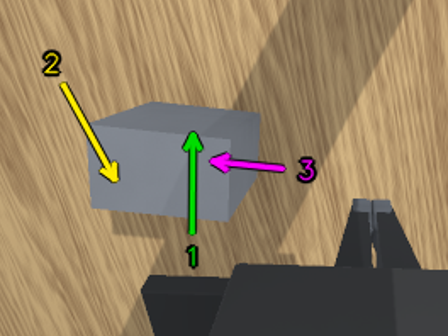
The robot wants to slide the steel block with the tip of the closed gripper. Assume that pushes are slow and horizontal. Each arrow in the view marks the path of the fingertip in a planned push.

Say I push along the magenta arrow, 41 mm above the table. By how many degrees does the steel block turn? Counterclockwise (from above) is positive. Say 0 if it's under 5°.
0
